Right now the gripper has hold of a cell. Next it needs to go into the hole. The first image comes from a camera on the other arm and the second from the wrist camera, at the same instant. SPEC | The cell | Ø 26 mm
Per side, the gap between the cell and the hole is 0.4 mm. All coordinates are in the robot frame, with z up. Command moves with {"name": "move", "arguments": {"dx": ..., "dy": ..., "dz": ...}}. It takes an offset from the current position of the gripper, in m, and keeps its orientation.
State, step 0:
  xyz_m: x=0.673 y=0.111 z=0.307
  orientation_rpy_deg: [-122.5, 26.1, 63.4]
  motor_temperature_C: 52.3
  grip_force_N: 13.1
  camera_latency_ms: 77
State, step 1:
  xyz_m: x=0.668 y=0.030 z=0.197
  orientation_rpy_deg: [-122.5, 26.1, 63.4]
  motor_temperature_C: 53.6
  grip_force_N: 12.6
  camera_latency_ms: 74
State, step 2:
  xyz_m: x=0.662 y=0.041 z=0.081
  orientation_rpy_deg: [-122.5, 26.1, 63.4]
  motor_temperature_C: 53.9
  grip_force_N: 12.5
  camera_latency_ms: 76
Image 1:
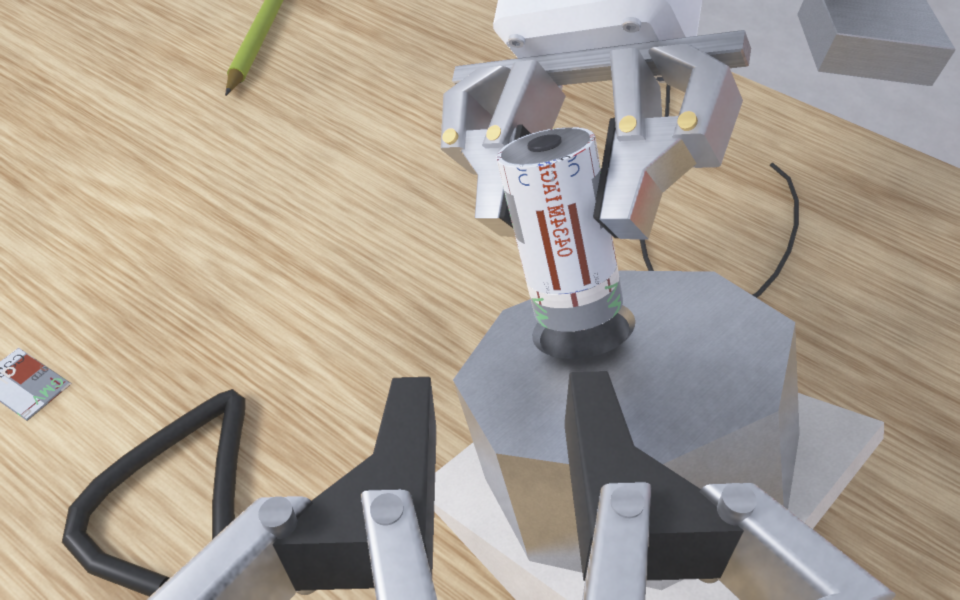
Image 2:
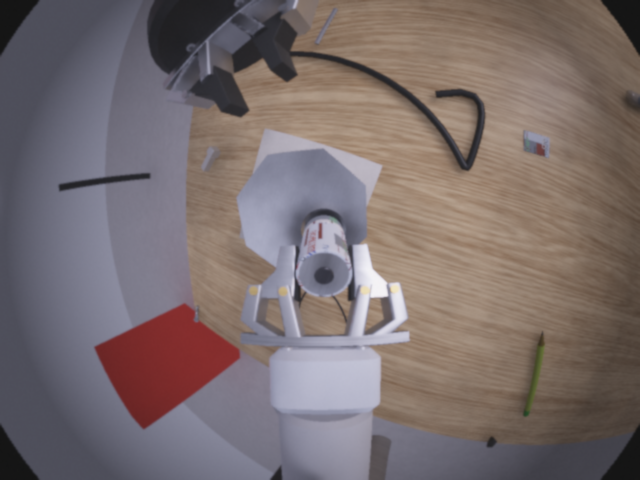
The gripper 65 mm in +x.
{"name": "move", "arguments": {"dx": 0.065, "dy": 0.000, "dz": 0.000}}
